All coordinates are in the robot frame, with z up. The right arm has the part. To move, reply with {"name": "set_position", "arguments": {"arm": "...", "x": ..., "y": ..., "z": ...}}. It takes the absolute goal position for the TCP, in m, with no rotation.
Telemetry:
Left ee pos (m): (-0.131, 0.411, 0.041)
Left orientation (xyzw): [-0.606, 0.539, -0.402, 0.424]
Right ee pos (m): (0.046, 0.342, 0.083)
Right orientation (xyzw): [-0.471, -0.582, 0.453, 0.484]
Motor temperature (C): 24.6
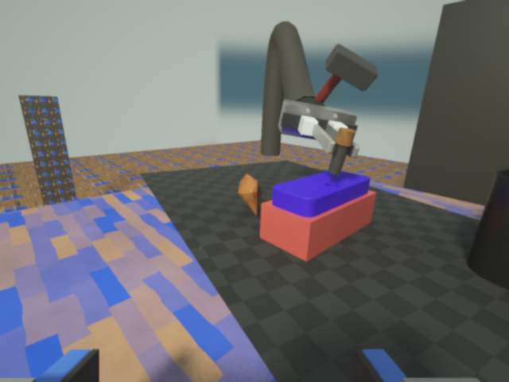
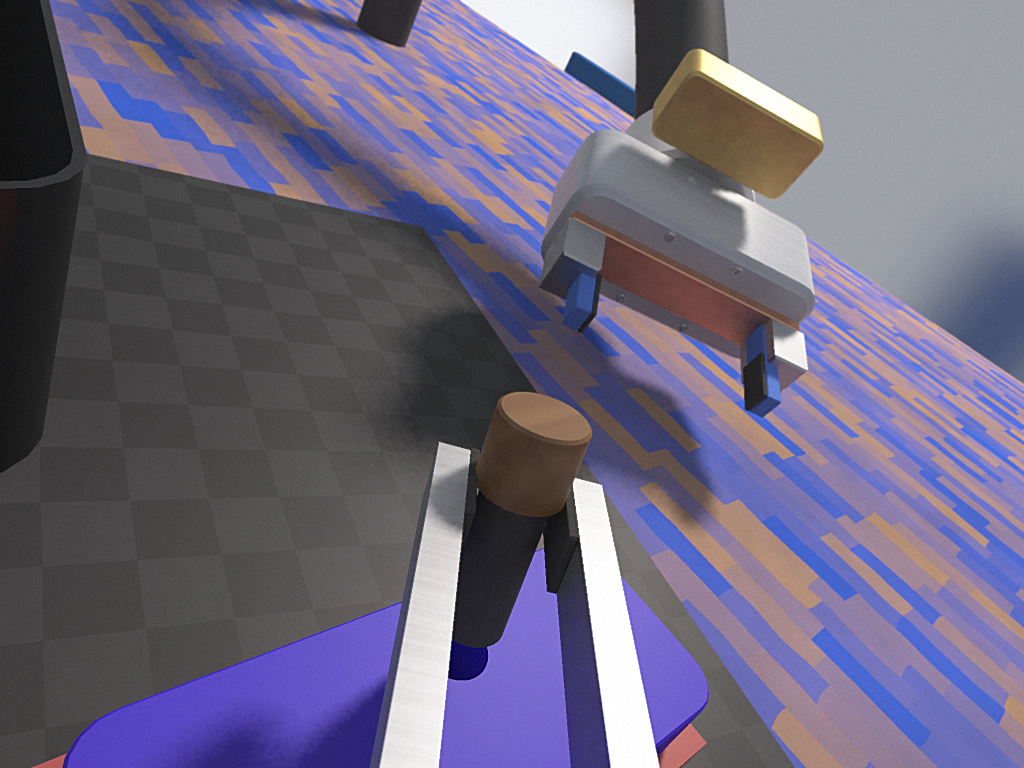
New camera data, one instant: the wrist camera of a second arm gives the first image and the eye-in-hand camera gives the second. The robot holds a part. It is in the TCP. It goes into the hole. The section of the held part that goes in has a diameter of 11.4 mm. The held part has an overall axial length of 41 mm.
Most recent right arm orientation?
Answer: [-0.471, -0.582, 0.453, 0.484]
